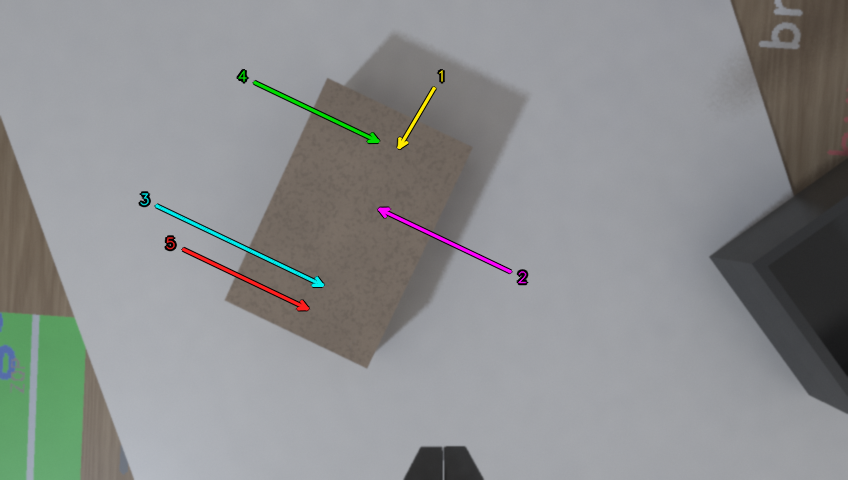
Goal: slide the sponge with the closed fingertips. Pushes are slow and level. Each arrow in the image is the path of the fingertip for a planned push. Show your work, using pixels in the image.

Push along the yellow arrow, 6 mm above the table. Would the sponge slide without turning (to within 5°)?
Center of mass: (352, 224)
Path: (434, 88) to (399, 147)
The line of the push goes through the center of mass.
That leaves almost no lever to turn it.
Answer: Yes.
